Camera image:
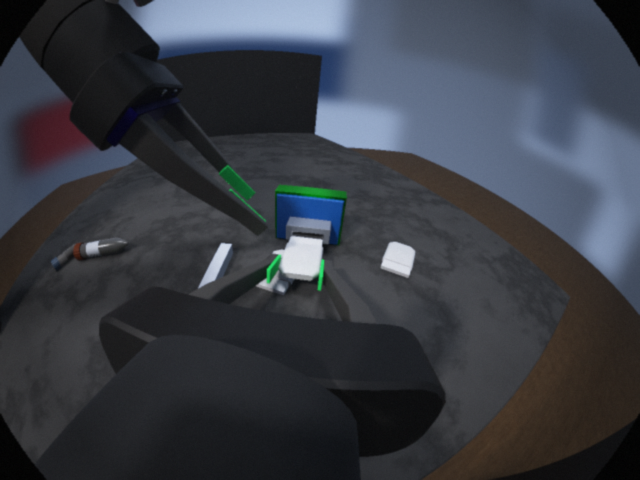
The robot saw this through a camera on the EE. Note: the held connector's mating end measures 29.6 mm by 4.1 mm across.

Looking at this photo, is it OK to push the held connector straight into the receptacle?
Yes. It's lined up and straight, so push it straight in.
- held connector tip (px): [306, 239]
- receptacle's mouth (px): [307, 234]
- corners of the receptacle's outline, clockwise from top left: [292, 231], [323, 234], [323, 238], [292, 235]
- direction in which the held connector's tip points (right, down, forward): [0.08, -0.54, 0.84]
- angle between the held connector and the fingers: 20°
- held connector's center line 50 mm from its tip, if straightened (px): [298, 275]
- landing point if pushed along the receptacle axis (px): [307, 234]
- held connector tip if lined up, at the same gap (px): [306, 239]
